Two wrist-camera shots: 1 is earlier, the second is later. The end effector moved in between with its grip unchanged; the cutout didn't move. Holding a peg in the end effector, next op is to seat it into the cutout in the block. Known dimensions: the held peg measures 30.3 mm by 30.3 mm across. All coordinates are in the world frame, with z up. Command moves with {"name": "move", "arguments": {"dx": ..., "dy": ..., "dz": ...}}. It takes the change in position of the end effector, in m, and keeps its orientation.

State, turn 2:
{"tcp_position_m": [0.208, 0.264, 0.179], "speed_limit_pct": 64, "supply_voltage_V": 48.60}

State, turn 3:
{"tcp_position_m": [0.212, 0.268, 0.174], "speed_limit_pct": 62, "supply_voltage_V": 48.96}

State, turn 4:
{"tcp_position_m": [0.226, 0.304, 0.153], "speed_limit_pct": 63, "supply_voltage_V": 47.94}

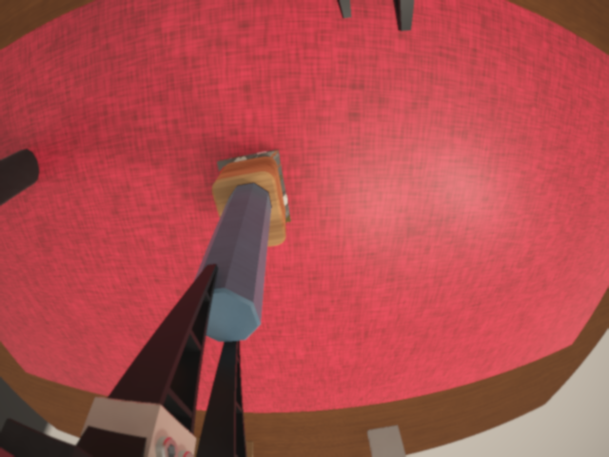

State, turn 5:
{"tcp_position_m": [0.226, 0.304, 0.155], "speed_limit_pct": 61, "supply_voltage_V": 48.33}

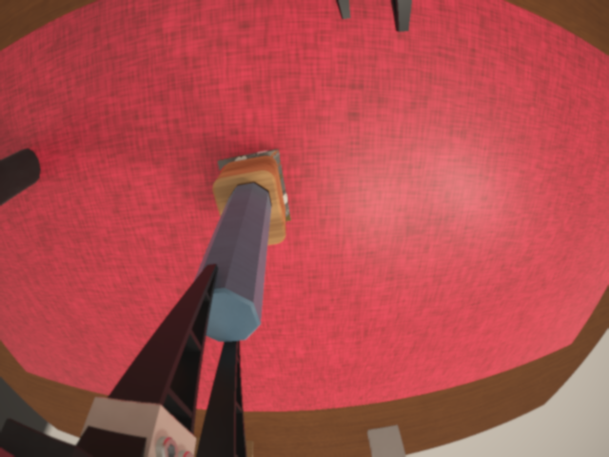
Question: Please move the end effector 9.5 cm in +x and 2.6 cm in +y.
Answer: {"name": "move", "arguments": {"dx": 0.095, "dy": 0.026, "dz": 0.000}}

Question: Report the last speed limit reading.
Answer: 61%
